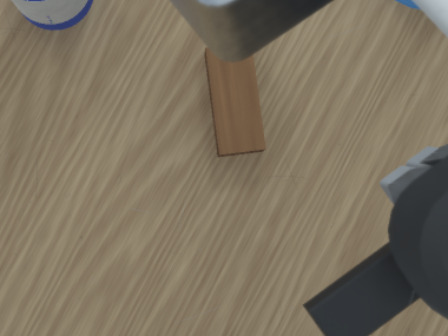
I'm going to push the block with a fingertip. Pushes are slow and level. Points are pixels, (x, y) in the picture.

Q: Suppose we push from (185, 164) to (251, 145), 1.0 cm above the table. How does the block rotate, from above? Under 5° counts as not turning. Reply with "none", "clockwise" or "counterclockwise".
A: counterclockwise
